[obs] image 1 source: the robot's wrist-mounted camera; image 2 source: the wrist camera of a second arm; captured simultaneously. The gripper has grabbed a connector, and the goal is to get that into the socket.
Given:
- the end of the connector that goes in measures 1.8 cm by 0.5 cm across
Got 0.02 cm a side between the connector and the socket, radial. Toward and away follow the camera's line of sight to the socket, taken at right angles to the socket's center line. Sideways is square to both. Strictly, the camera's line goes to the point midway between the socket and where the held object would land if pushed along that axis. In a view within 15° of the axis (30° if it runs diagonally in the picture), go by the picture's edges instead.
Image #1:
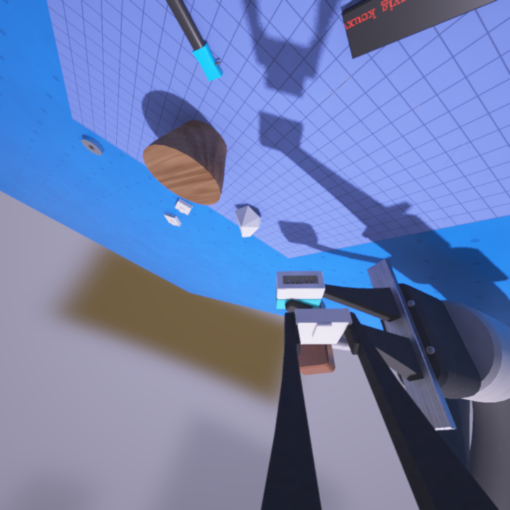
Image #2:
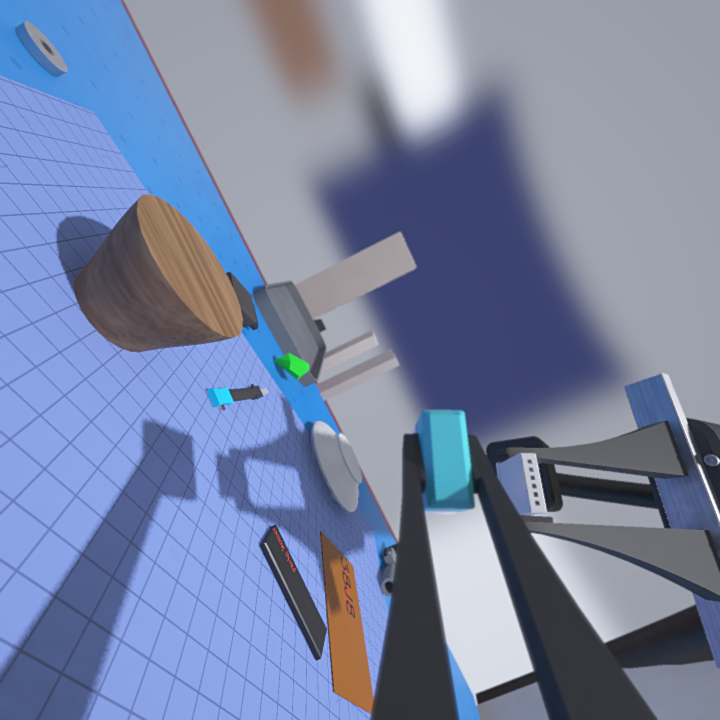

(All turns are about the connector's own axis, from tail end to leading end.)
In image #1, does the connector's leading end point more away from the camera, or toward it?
Away
